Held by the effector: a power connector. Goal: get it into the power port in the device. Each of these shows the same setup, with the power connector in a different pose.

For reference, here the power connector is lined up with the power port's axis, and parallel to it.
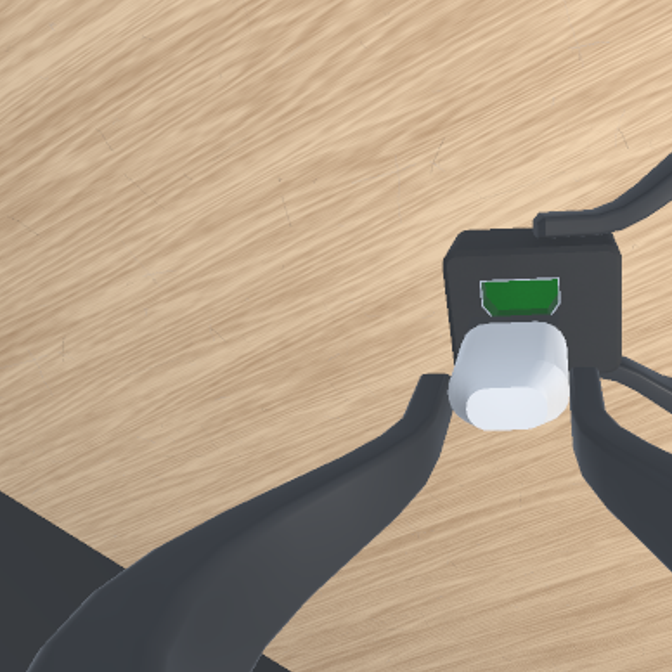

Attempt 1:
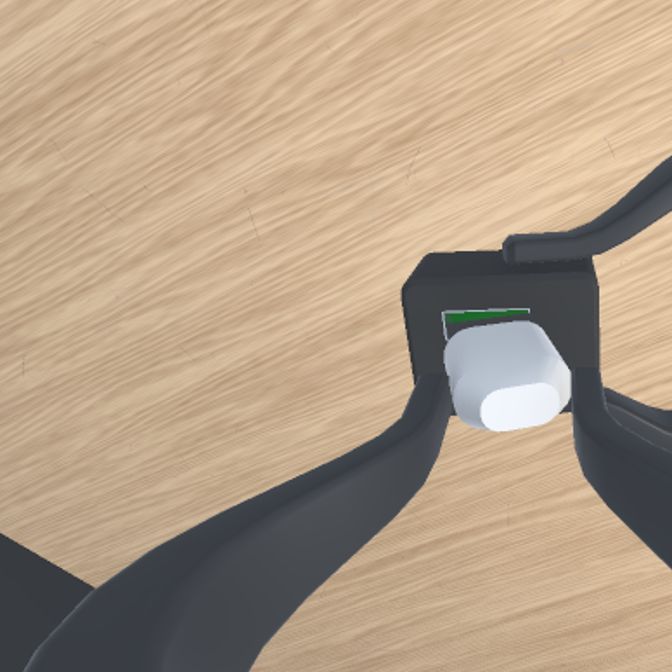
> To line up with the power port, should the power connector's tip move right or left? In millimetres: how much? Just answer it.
1.1 mm left

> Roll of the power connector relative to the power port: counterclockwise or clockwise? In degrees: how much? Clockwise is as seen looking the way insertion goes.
0°

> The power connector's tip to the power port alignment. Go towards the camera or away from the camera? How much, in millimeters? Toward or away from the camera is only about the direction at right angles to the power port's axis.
2.4 mm away

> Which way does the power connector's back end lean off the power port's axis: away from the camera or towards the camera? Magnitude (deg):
4° towards

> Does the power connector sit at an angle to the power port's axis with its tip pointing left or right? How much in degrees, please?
14° left
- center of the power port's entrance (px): [488, 332]

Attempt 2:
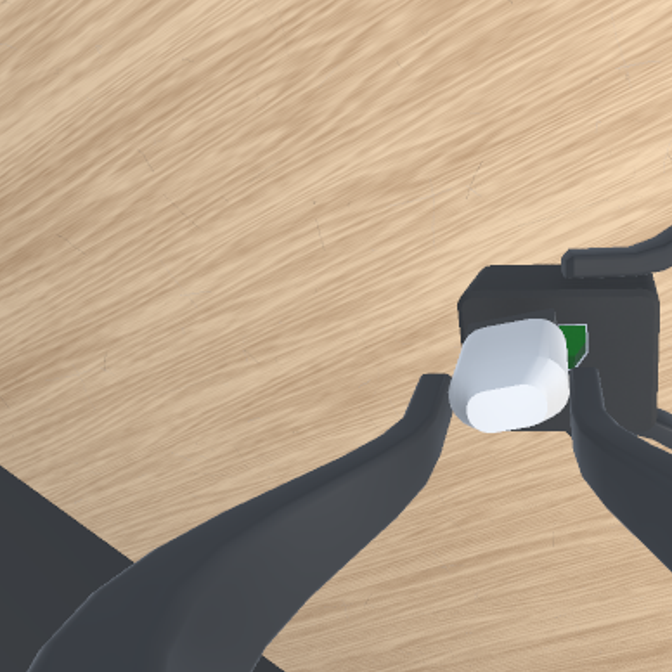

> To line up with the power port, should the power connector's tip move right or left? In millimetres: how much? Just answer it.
7.2 mm right

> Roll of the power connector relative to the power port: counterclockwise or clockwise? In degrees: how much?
9° counterclockwise

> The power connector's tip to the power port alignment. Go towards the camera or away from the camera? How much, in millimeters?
2.3 mm away

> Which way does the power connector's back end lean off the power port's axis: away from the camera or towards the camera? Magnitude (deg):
0°

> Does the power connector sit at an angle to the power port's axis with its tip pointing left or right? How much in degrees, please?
6° left
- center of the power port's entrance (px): [543, 347]
